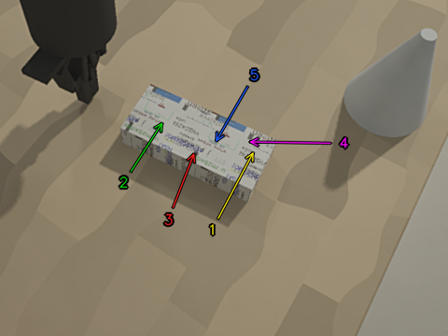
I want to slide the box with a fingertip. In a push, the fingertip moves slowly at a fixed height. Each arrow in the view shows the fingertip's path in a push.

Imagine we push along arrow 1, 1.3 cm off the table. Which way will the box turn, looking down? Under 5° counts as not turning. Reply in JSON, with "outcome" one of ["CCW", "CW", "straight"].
{"outcome": "CCW"}
